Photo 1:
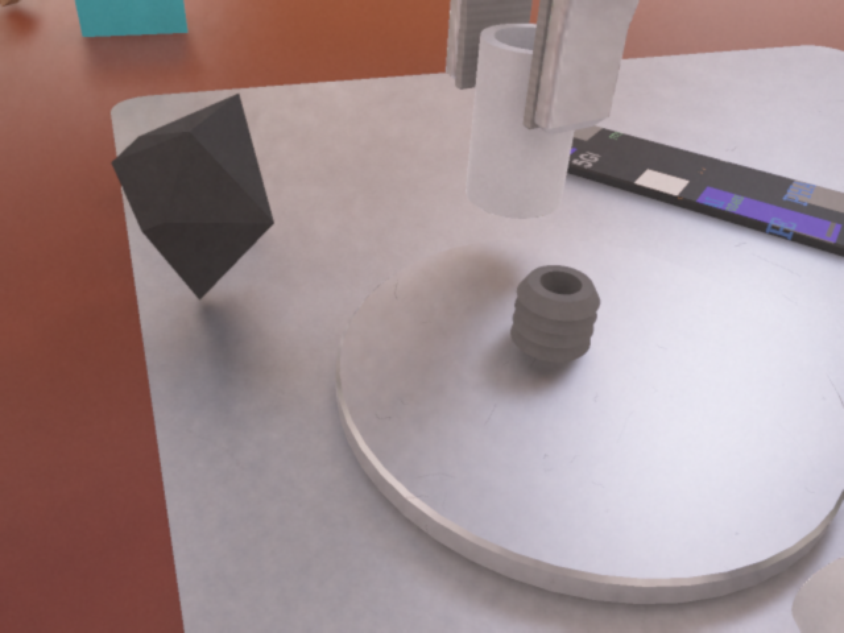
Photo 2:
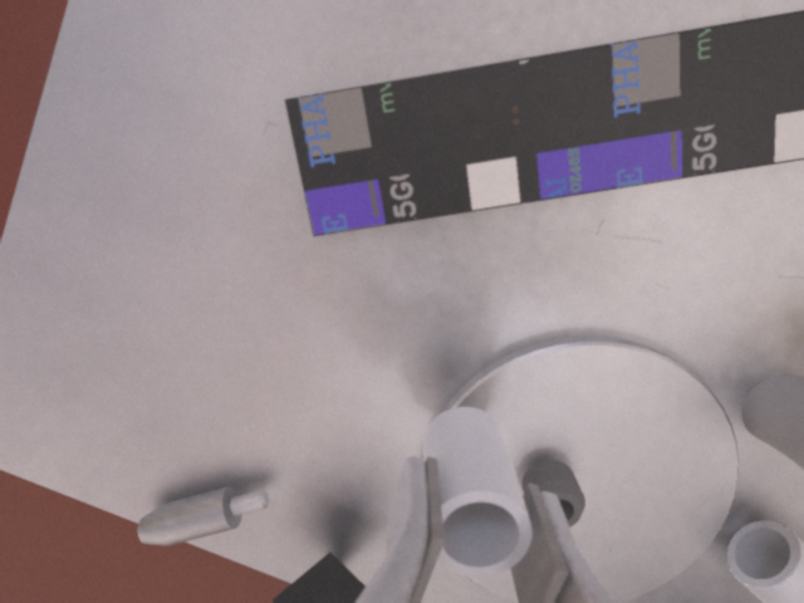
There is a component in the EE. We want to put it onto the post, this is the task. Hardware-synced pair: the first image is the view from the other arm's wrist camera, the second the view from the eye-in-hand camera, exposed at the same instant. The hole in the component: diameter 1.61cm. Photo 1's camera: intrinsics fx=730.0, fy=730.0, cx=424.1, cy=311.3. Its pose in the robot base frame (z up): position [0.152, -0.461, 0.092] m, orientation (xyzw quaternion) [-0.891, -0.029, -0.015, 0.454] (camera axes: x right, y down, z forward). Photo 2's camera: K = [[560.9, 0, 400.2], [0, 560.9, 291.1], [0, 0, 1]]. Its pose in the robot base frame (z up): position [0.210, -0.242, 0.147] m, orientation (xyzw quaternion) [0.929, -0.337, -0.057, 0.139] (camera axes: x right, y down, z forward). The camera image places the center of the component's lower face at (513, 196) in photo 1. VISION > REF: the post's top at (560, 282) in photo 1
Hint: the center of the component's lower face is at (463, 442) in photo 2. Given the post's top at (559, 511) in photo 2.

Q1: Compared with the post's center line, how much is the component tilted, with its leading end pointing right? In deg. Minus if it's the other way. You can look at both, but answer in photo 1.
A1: 0
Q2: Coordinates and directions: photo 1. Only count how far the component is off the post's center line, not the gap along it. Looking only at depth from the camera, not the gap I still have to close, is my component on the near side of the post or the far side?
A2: It's on the far side.
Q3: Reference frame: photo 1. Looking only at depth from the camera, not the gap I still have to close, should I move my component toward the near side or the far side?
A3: Toward the near side.
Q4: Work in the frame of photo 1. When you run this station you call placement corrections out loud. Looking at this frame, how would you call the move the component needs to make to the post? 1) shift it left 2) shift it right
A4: 2
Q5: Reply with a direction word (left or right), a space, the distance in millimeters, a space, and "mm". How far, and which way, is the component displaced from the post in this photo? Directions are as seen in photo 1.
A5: left 12.3 mm
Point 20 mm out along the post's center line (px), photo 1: (580, 184)
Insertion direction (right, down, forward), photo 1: [-0.05, 0.81, 0.59]
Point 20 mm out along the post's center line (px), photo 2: (581, 567)
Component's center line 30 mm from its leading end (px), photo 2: (477, 521)
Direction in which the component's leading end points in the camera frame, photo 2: [0.01, -0.30, 0.96]
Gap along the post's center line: 0.2 mm
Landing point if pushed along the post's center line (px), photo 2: (463, 442)
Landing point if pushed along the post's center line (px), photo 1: (513, 196)
